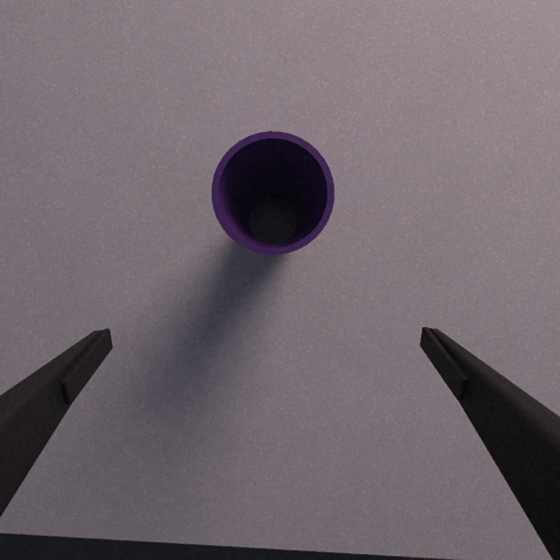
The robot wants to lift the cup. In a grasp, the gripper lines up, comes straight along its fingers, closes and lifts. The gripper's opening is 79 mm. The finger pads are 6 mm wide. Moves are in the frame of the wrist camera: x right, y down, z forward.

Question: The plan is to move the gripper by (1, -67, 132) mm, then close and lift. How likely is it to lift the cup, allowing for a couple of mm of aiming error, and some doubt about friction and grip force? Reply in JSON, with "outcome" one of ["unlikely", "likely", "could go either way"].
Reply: {"outcome": "likely"}

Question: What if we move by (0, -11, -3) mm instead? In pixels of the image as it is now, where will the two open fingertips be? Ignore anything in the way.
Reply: (108, 296) and (426, 294)

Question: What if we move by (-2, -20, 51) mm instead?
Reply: (163, 266) and (367, 265)
